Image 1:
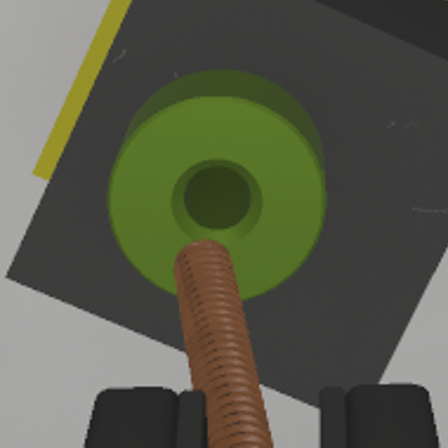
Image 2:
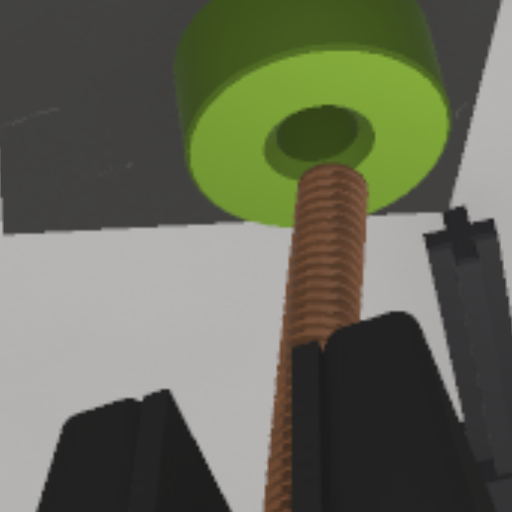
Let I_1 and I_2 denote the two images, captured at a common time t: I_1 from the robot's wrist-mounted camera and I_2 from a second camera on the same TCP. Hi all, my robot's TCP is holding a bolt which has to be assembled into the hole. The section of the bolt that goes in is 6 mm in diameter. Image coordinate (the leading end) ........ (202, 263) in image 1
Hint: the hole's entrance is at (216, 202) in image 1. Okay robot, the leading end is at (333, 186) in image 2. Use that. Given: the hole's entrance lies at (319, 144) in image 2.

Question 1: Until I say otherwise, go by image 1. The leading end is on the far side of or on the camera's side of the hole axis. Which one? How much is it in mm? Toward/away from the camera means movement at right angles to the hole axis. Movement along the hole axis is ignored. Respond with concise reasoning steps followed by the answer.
Image 1: leading end at (202, 263), hole at (216, 202)
Image 2: leading end at (333, 186), hole at (319, 144)
Let g be the gap along the axis, d the offset away from image 1's camera, and s the offset to the right in image 1
s ≈ -0.5 mm
In image 1 it looks 6.1 mm out along the axis: 0.38 g + 0.93 d = 6.1
In image 2 it looks 3.6 mm out along the axis: 0.76 g - 0.66 d + 0.03 s = 3.6
Solving: g = 7.7 mm, d = 3.4 mm
Answer: far side, 3.4 mm
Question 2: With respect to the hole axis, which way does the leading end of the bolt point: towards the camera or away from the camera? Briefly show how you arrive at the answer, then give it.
If it were straight, the bolt would be seen about 25° from end-on
It's seen about 34° from end-on
Its tail end leans 34 - 25 = 9° away from the camera, so its leading end points towards the camera
Answer: towards
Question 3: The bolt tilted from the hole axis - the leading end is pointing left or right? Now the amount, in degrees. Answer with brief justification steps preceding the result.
Leading end at (202, 263)
20 mm back along its center line: (227, 393)
If it were straight, that would be at (186, 361)
The difference has a component of 45.2 px right
At about 11.51 px/mm, that's 45.2 / 11.51 = 3.9 mm
Its tail end leans asin(3.9 / 20) = 11° that way, so its leading end points left
Answer: left, 11°
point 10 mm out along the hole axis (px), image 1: (211, 241)
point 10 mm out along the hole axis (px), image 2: (337, 234)
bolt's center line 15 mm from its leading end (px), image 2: (321, 325)
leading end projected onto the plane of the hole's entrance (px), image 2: (318, 117)
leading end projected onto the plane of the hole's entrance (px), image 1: (207, 232)
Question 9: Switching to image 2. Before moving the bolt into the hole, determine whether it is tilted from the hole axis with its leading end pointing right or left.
right
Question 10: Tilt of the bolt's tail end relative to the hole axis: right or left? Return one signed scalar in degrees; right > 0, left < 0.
-12
